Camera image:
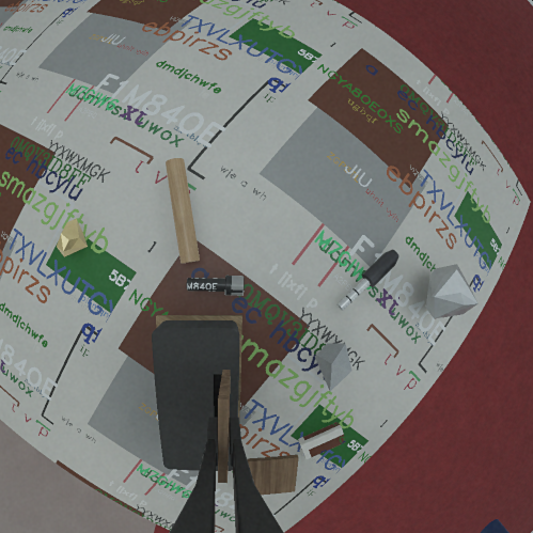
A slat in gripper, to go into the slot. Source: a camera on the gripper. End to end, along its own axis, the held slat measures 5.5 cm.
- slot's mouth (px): (218, 405)
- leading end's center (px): (226, 402)
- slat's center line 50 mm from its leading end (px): (223, 439)
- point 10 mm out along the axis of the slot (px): (218, 412)
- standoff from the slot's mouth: 9.6 mm
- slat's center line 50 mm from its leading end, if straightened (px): (226, 451)
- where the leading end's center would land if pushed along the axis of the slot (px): (226, 396)

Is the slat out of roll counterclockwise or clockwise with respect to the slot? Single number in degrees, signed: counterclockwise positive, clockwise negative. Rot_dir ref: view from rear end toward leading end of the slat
0

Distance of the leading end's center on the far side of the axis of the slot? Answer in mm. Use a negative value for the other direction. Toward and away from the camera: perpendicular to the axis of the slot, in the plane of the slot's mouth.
-6.8

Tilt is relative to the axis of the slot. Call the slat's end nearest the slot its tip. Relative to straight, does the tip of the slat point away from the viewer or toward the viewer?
away

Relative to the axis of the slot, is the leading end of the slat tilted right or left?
right

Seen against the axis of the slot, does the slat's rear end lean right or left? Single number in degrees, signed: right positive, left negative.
-2
